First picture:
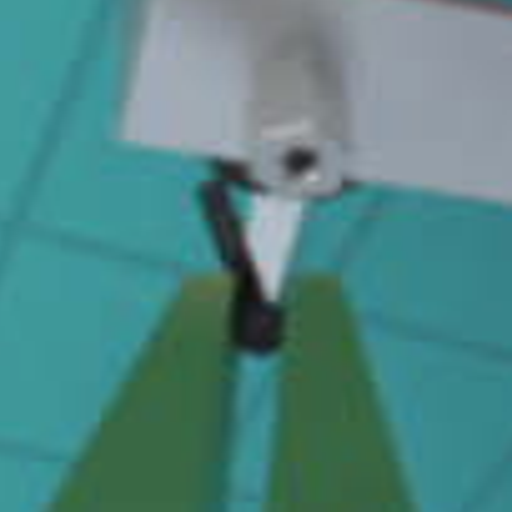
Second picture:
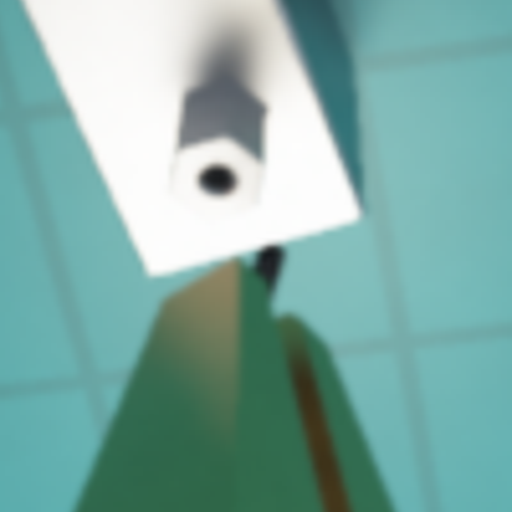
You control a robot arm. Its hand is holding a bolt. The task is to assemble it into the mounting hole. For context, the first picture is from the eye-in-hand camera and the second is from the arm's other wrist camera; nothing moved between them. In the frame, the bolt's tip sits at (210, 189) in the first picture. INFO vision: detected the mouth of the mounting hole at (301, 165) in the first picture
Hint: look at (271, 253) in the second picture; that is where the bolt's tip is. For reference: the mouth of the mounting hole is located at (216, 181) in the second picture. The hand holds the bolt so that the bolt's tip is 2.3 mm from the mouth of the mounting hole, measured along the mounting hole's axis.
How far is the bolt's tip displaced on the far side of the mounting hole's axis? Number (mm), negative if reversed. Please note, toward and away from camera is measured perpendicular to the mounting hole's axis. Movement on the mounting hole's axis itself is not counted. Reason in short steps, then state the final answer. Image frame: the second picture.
The second picture: tip at (271, 253), mounting hole at (216, 181)
The first picture: tip at (210, 189), mounting hole at (301, 165)
Let g be the gap along the axis, d the offset away from the second picture's camera, and s the offset to the right in the second picture
s ≈ 5.9 mm
In the second picture it looks 6.7 mm out along the axis: 0.56 g + 0.83 d - 0.03 s = 6.7
In the first picture it looks 1.5 mm out along the axis: 0.64 g - 0.5 d + 0.58 s = 1.5
Solving: g = 2.3 mm, d = 6.8 mm
Final answer: 6.8

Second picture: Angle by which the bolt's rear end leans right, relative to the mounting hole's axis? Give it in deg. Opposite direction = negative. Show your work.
Tip at (271, 253)
10 mm back along its center line: (256, 299)
If it were straight, that would be at (270, 317)
The difference has a component of 14.3 px left
At about 10.58 px/mm, that's 14.3 / 10.58 = 1.4 mm
Its rear end leans asin(1.4 / 10) = 8° that way, so its tip points right
Final answer: -8

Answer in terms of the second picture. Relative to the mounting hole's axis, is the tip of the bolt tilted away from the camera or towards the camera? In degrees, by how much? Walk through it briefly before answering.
If it were straight, the bolt would be seen about 36° from end-on
It's seen about 27° from end-on
Its rear end leans 36 - 27 = 9° towards the camera, so its tip points away from the camera
Final answer: 9 deg away

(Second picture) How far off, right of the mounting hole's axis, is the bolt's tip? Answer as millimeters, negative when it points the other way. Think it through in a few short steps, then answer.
Tip at (271, 253), mounting hole at (216, 181)
Gap along the axis ≈ 2.3 mm
Pushed straight in, it lands at (272, 240)
Its miss has a component of 58.2 px right
Scale that way ≈ 9.91 px/mm
Offset = 58.2 / 9.91 = 5.9 mm
Final answer: 5.9

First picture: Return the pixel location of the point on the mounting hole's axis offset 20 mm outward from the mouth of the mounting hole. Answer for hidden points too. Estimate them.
(314, 310)

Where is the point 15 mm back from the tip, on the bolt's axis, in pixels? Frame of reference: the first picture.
(249, 293)

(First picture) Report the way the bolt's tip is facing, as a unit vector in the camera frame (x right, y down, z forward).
[-0.34, -0.63, 0.70]

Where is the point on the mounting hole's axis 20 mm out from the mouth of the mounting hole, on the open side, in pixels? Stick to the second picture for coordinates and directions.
(206, 308)

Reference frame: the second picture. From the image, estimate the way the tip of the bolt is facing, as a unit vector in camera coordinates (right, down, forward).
[0.18, -0.25, 0.95]

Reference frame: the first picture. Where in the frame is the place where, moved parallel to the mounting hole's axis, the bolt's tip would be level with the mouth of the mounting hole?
(210, 174)

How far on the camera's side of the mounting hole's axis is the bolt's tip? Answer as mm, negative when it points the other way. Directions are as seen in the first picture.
-0.5
